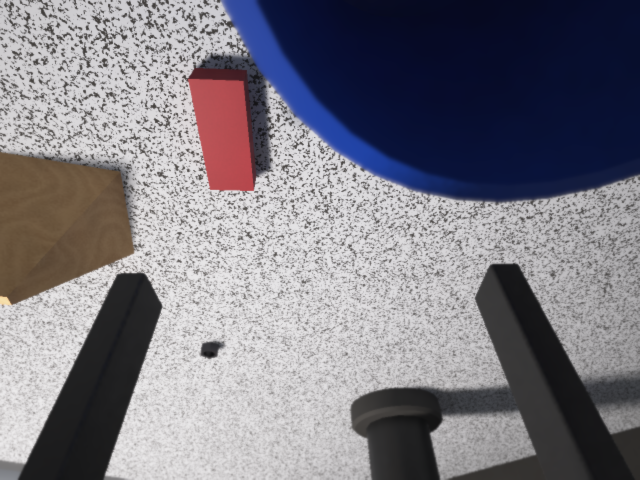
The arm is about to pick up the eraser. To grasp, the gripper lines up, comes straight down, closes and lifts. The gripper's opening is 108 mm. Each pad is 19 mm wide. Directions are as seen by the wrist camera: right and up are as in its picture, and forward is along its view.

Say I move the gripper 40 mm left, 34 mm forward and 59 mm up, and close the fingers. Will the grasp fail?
No.

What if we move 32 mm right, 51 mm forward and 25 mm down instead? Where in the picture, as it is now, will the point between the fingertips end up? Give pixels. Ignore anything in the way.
(388, 325)

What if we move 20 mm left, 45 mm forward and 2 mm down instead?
(274, 276)
